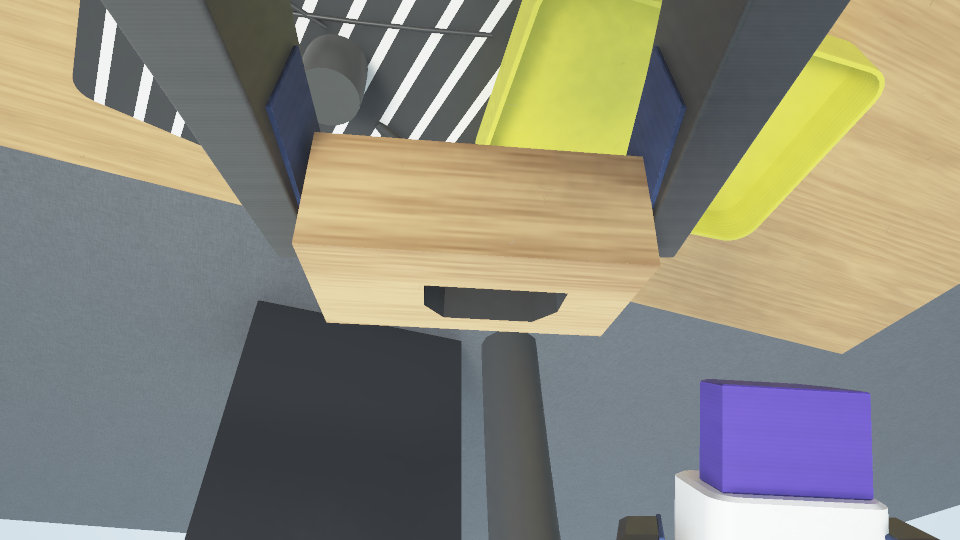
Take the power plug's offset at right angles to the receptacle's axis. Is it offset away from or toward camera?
Away
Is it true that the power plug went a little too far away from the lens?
Yes
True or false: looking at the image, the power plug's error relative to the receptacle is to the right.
True
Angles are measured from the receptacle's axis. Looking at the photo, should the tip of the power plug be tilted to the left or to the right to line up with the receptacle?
To the left.
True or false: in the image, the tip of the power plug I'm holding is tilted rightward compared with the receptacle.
True
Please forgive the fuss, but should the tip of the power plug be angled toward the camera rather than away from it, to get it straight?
No
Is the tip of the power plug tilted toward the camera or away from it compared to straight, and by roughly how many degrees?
Toward the camera, 19°
